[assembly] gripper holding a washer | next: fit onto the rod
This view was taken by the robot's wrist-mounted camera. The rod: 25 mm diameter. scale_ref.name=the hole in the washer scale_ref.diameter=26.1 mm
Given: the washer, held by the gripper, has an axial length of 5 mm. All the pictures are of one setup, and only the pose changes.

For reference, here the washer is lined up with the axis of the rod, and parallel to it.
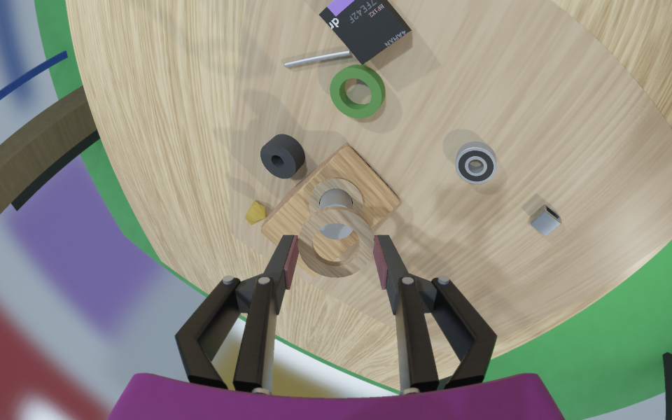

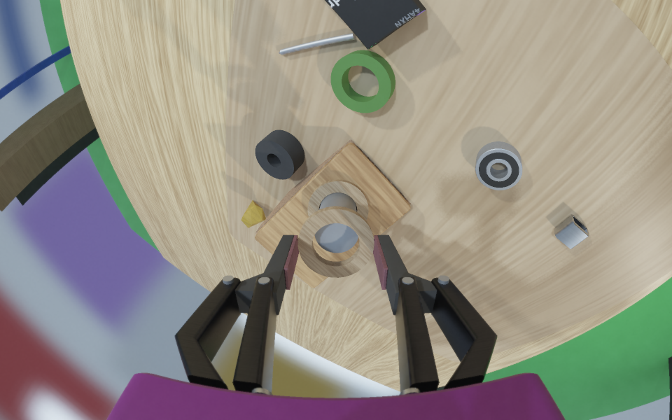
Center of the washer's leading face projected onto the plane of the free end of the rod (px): [336, 239]

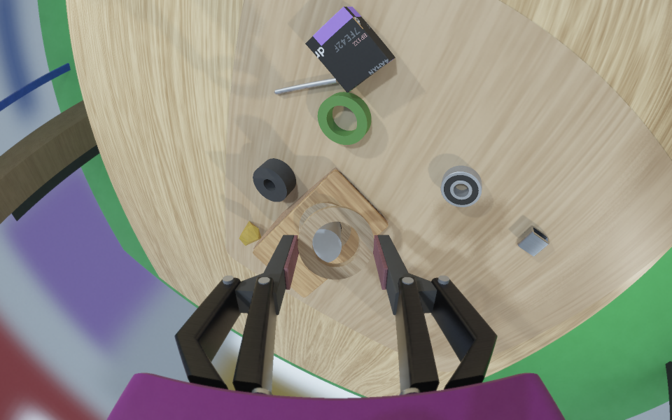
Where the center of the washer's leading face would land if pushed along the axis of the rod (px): [335, 225]

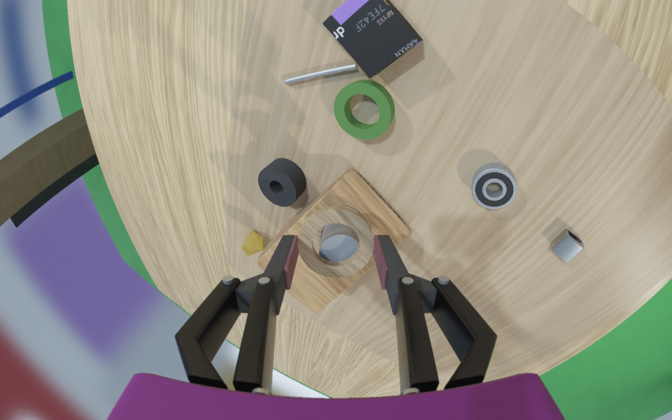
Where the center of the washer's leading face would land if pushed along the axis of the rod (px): [336, 239]

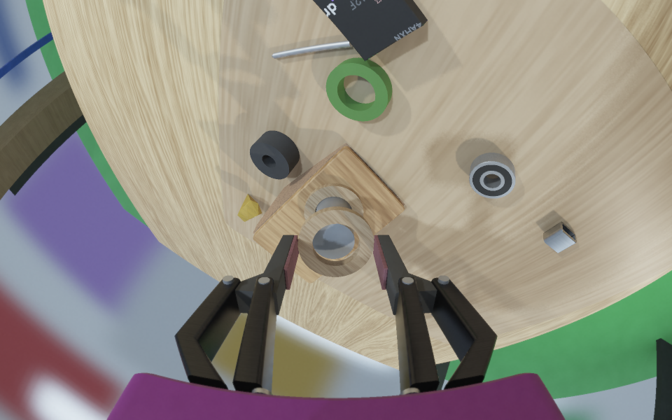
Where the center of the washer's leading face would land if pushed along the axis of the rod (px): [335, 235]

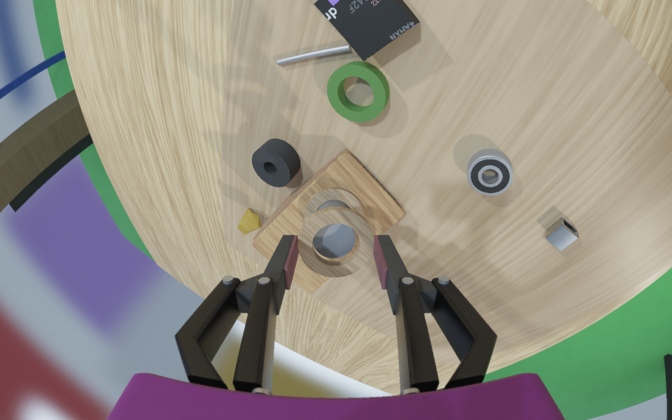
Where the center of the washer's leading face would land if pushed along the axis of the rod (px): [335, 236]

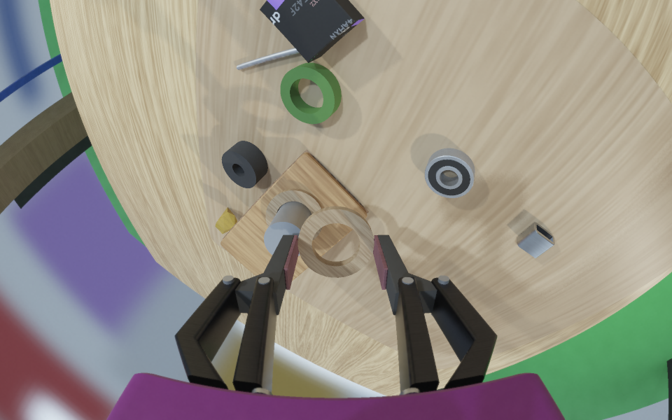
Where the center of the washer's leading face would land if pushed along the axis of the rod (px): [336, 237]
